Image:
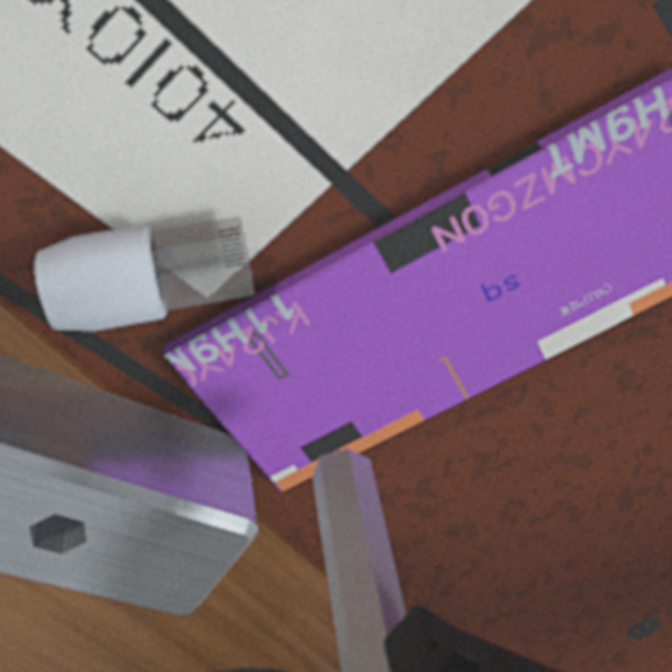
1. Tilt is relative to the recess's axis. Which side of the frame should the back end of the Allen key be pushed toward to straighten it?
Right
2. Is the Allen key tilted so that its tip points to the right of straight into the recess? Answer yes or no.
yes
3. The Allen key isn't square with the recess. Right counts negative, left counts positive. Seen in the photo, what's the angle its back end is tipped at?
3°
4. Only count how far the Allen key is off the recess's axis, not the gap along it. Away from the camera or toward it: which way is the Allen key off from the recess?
toward
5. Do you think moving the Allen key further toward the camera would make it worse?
Yes
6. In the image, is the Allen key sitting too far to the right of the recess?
Yes
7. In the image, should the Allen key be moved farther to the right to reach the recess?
No
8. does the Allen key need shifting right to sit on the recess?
no
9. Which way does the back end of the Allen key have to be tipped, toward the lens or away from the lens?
Toward the lens
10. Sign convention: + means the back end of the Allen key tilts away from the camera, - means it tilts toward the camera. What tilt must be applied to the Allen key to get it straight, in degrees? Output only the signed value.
-6
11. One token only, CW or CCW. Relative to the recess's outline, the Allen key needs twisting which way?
CCW
